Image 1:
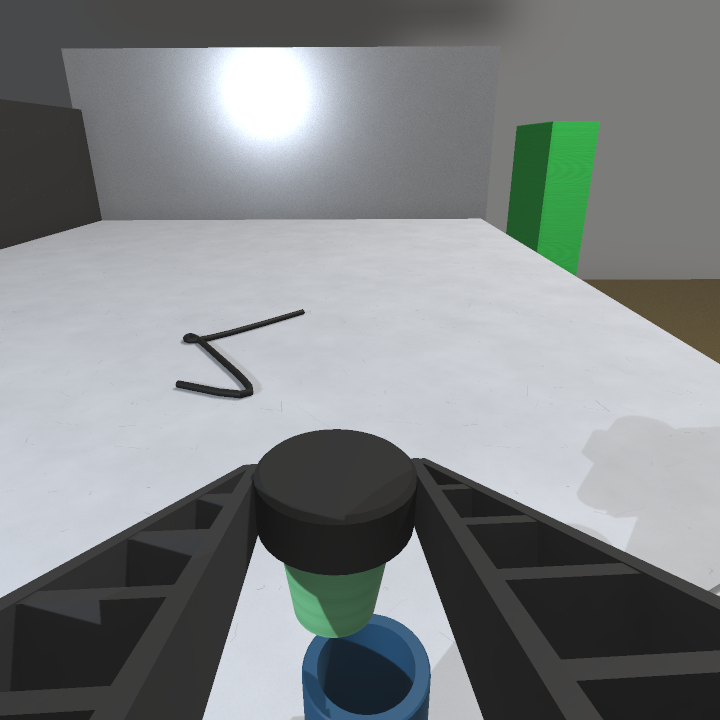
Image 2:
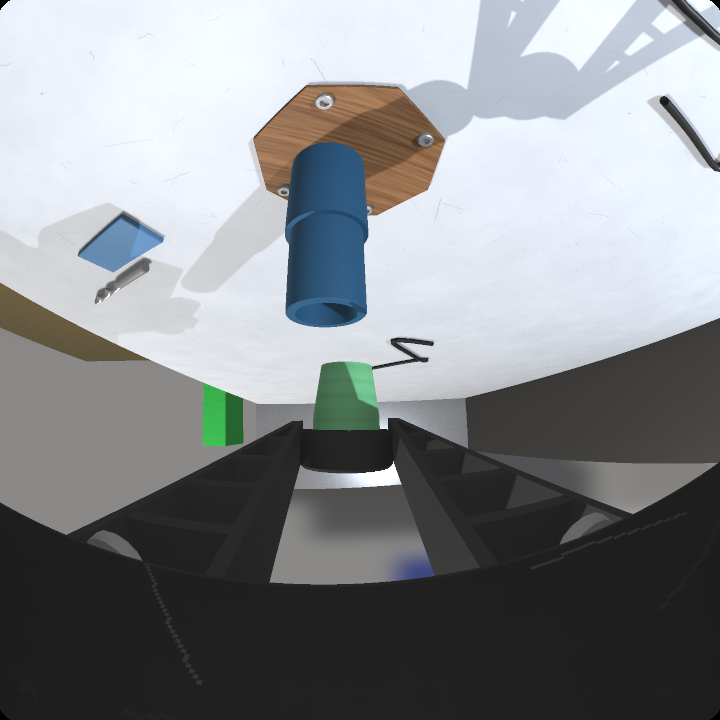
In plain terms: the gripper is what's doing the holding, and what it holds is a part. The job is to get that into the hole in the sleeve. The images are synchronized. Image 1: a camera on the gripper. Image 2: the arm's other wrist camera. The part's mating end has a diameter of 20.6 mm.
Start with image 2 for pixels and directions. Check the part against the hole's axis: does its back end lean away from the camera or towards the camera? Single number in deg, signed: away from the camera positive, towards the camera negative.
+0.5

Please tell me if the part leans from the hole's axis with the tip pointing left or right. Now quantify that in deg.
right, 1.9°

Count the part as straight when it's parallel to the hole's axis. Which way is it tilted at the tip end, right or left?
right
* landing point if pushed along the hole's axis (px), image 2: [345, 314]
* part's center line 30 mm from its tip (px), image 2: [346, 460]
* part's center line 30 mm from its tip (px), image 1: [336, 476]
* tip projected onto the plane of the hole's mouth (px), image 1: [336, 665]
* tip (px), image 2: [346, 366]
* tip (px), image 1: [334, 603]
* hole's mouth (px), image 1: [366, 665]
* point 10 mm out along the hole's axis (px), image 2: [326, 343]
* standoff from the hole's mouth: 17.6 mm
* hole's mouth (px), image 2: [326, 314]

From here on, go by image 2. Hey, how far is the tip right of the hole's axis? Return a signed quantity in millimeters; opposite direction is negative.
+6.3

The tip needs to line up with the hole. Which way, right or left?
left
